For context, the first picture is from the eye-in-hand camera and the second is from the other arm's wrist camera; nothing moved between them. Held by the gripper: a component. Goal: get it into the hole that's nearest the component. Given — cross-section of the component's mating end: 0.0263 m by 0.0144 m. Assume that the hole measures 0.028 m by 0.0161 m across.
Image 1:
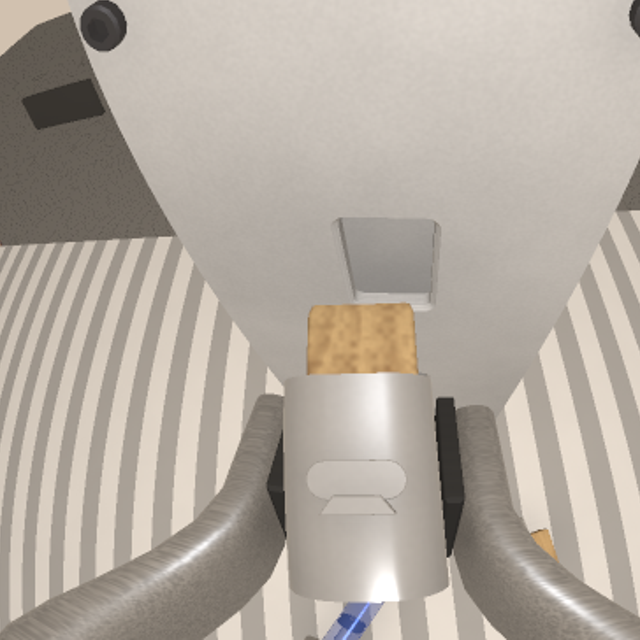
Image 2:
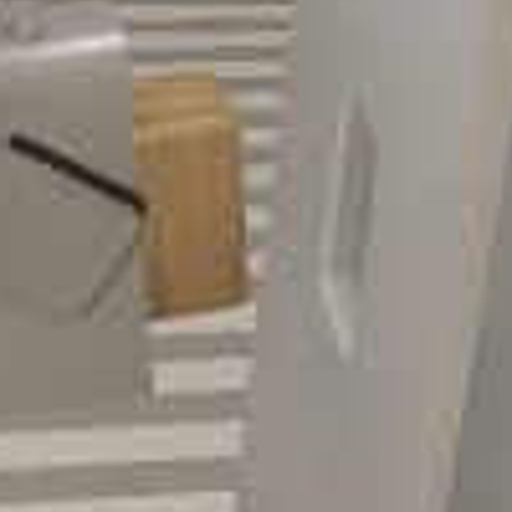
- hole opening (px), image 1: (389,271)
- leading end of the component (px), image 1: (365,332)
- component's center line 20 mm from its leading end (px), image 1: (370,456)
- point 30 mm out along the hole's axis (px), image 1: (379,433)
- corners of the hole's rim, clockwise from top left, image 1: (335,221), (435,222), (430,309), (354,307)
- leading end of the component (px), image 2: (230,186)
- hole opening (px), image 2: (346,220)
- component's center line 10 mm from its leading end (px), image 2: (149,199)
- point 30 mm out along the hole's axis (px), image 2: (100,216)
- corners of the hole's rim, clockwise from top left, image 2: (345,87), (376,147), (347,355), (319,284)
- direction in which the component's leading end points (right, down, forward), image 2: [0.98, -0.14, 0.11]
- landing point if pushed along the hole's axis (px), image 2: (343,188)
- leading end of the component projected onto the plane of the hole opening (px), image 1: (372,262)
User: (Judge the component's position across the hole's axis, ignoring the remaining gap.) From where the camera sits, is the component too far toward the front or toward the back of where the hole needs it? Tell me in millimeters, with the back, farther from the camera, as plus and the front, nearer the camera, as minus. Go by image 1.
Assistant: -2 mm
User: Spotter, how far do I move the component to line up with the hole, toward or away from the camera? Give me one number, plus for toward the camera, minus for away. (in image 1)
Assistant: -2 mm
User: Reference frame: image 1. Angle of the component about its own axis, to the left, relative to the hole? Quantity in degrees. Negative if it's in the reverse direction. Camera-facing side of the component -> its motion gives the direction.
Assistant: -2
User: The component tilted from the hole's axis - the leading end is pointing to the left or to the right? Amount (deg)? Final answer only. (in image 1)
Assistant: 6 deg left
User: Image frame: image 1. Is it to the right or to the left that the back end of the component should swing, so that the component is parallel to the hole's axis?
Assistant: left
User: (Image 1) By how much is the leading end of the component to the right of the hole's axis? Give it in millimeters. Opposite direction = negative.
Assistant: -3
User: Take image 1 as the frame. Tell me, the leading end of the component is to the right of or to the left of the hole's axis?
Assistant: left
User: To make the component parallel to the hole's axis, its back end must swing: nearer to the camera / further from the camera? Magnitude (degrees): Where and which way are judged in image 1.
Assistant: 8 deg nearer
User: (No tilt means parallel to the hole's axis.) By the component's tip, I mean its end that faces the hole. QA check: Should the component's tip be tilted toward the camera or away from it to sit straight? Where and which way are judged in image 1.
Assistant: The tip should be tilted 8° away from the camera.
